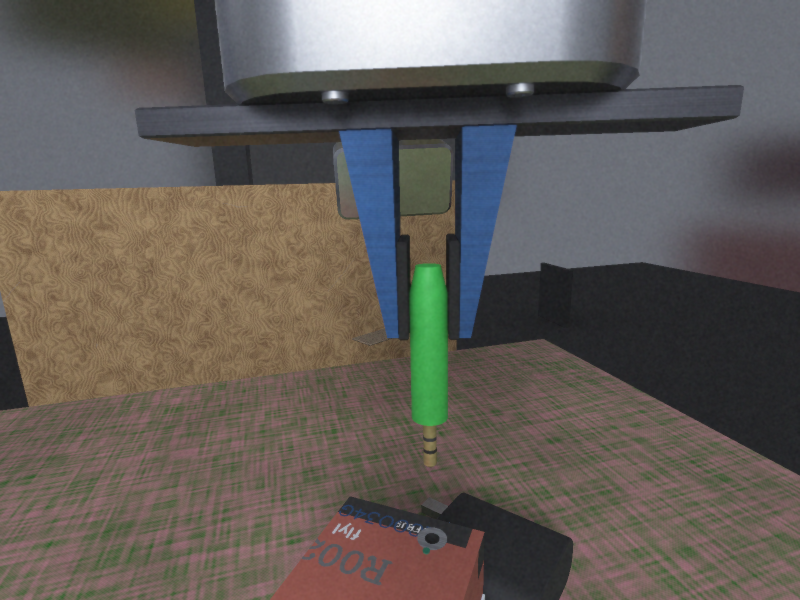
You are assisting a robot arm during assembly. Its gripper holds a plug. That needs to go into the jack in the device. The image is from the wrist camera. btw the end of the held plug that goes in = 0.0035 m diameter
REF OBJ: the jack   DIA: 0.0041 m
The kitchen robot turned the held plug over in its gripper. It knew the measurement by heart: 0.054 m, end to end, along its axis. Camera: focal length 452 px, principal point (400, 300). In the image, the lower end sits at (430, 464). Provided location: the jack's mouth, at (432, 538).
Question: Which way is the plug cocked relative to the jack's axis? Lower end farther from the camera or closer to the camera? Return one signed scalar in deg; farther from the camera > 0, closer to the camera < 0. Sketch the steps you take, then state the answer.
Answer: If it were straight, the plug would be seen about 56° from end-on
It's seen about 56° from end-on
Its upper end leans 56 - 56 = 0°
=> 0
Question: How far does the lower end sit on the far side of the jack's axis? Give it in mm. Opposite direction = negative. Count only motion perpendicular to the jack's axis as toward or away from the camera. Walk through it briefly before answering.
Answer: Lower end at (430, 464), jack at (432, 538)
Gap along the axis ≈ 22.9 mm
Pushed straight in, it lands at (430, 536)
Its miss has a component of 1.7 px farther from the camera
Scale that way ≈ 2.71 px/mm
Offset = 1.7 / 2.71 = 0.6 mm
=> 0.6
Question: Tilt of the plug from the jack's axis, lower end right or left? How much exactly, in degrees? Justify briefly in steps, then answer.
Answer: Lower end at (430, 464)
50 mm back along its center line: (428, 280)
If it were straight, that would be at (428, 280)
The difference has a component of 0.1 px left
At about 4.17 px/mm, that's 0.1 / 4.17 = 0.0 mm
Its upper end leans asin(0.0 / 50) = 0° that way
=> 0 degrees
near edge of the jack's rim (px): (432, 544)
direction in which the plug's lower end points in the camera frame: [0.03, 0.97, 0.23]
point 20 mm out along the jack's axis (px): (431, 475)
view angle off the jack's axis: 48 degrees
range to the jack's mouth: 14.2 cm
